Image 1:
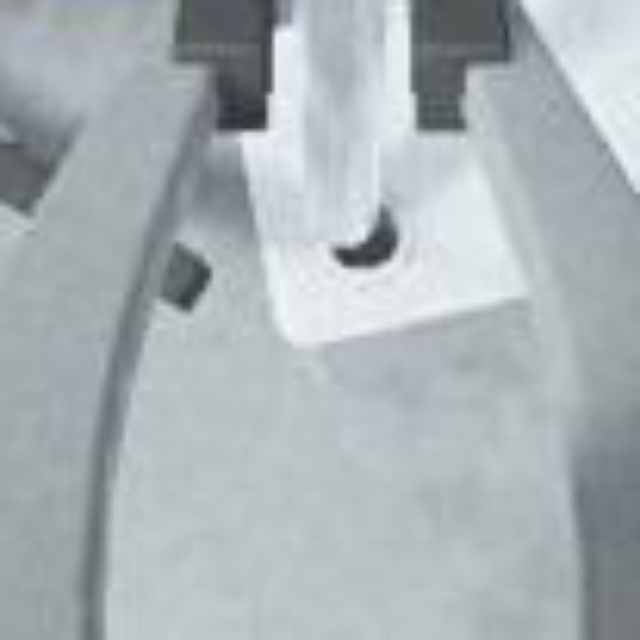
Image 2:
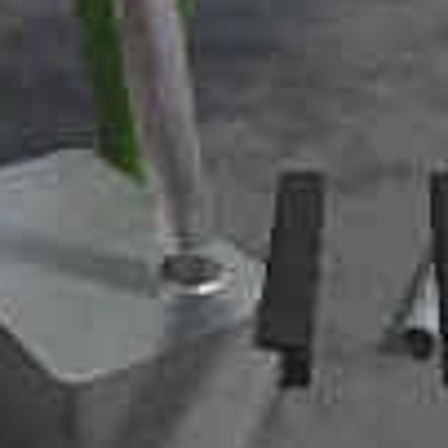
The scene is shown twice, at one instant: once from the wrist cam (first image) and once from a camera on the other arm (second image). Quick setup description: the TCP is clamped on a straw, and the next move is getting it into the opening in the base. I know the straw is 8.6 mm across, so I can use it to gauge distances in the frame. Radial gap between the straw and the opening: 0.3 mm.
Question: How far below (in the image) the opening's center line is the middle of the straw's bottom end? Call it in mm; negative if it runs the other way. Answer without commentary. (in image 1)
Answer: -1.4
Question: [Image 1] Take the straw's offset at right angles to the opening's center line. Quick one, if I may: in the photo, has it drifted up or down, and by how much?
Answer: Up, 1.4 mm
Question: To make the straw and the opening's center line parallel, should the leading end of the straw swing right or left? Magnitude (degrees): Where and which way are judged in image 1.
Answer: right, 5.6 deg
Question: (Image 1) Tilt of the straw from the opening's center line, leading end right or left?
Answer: left
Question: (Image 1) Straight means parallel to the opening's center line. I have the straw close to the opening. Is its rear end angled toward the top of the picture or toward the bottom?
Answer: Top
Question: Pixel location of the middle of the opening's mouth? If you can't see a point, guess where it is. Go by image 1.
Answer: (363, 233)
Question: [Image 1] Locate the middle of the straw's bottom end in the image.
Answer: (341, 212)
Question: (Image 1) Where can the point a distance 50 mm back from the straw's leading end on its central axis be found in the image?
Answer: (341, 48)
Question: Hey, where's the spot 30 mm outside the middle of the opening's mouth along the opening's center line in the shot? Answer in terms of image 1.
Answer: (339, 180)
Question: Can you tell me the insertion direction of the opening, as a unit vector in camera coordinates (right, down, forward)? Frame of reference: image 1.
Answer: [0.10, 0.38, 0.92]
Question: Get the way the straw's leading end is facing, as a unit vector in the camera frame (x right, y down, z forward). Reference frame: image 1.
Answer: [0.00, 0.49, 0.87]
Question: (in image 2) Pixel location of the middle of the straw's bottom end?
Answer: (186, 240)
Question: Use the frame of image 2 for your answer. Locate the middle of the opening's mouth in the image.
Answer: (190, 269)
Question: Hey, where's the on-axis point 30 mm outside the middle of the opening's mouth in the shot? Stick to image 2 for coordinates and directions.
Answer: (188, 85)
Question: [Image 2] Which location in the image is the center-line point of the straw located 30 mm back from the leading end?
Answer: (152, 46)
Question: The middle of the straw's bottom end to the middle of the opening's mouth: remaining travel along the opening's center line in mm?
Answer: 6.5 mm
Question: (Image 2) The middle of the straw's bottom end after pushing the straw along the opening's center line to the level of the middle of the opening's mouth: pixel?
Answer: (187, 277)
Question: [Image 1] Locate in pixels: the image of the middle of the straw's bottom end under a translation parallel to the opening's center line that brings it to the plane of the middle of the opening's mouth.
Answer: (346, 222)
